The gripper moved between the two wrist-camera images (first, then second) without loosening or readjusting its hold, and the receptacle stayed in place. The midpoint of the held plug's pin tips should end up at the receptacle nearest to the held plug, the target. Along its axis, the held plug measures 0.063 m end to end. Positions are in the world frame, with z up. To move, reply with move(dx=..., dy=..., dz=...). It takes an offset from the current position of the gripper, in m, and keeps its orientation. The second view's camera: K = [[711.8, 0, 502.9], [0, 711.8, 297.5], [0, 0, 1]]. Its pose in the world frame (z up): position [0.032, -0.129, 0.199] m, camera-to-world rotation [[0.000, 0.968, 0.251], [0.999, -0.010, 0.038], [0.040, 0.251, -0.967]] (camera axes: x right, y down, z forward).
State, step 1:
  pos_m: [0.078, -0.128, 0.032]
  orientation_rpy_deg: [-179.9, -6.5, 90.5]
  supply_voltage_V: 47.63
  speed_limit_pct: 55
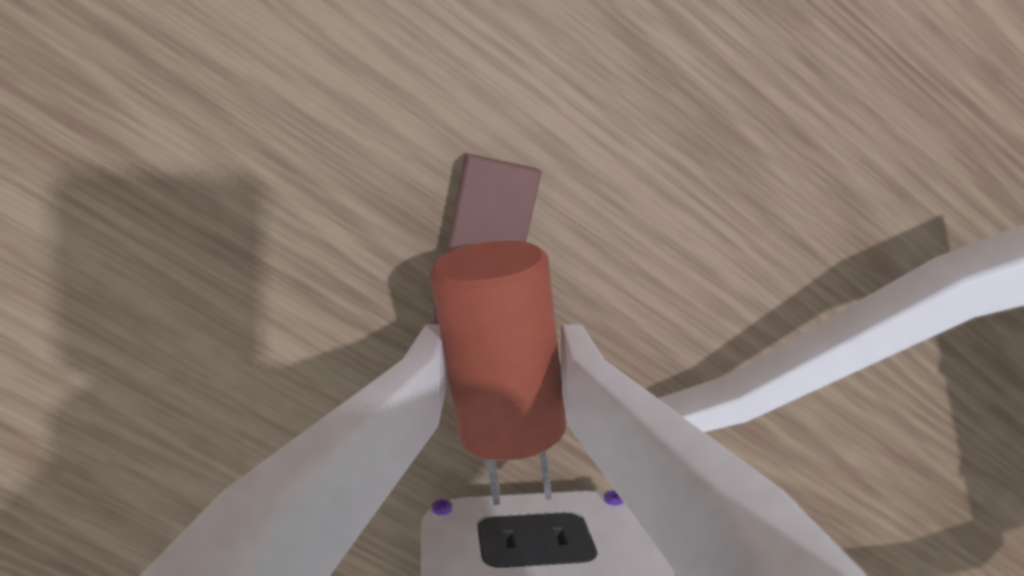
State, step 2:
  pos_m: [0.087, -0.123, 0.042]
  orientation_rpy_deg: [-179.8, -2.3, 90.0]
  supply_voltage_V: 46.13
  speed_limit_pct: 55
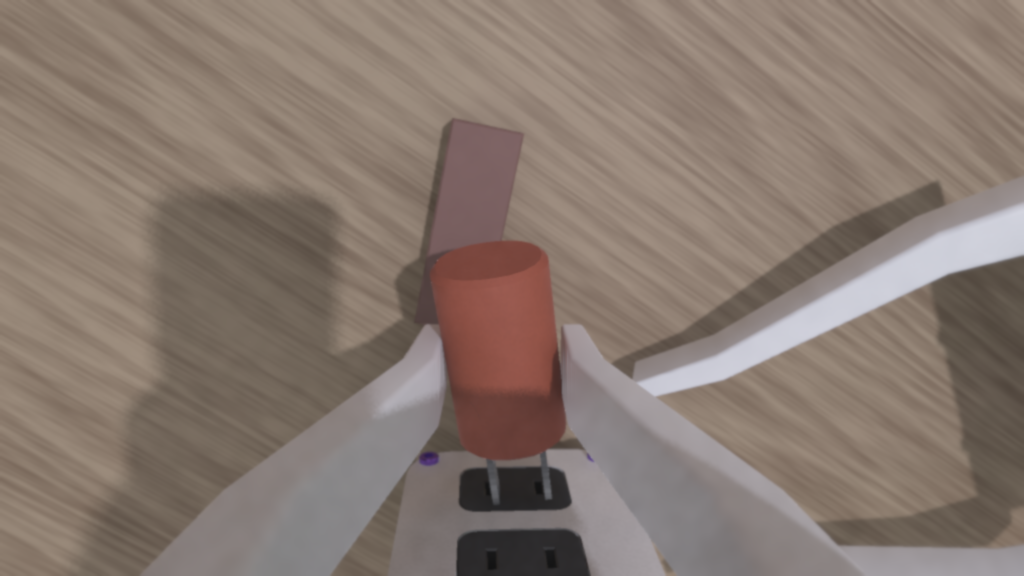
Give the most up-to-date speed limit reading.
55%

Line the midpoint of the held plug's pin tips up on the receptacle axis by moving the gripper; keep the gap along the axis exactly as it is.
move(dx=0.000, dy=-0.002, dz=-0.006)
